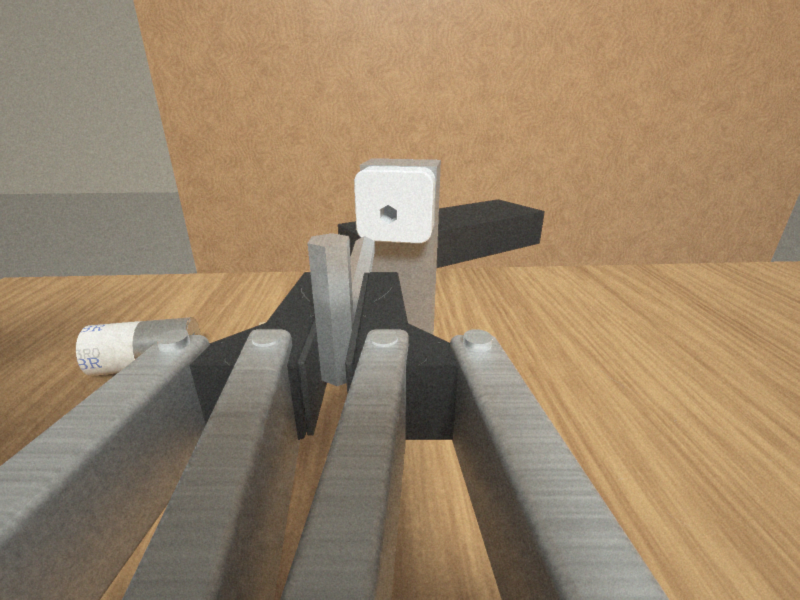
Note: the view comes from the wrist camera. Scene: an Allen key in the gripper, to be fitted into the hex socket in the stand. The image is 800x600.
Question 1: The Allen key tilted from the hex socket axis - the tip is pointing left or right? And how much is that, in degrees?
left, 9°
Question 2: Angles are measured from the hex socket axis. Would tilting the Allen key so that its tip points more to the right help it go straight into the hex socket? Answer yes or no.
yes
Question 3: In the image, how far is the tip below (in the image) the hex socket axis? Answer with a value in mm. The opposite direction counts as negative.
2.4
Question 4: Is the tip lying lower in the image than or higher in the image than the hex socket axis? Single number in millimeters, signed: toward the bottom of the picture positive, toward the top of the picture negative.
2.4
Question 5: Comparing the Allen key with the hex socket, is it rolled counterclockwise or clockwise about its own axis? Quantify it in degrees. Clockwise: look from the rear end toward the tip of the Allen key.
0°
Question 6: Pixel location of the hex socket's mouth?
(388, 214)
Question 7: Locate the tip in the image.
(365, 245)
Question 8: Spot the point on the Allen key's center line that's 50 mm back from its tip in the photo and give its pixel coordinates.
(349, 314)
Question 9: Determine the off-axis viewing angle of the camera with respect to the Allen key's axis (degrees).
19°
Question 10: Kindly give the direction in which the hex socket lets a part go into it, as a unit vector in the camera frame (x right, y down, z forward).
[0.17, -0.43, 0.89]
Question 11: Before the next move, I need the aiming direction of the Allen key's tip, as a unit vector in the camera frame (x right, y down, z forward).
[0.00, -0.44, 0.90]
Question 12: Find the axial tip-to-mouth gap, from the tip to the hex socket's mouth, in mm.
34.3 mm
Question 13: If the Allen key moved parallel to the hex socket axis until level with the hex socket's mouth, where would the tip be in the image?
(385, 220)
